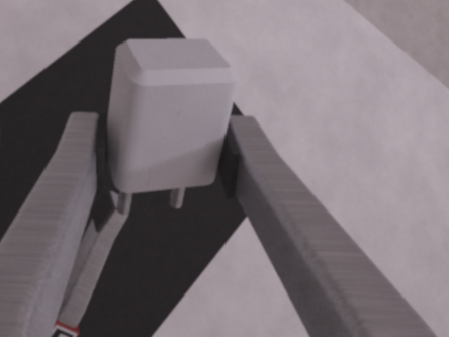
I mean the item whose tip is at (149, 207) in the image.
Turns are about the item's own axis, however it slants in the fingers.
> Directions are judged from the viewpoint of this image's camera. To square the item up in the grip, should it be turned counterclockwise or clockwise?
clockwise

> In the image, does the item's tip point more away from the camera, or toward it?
away
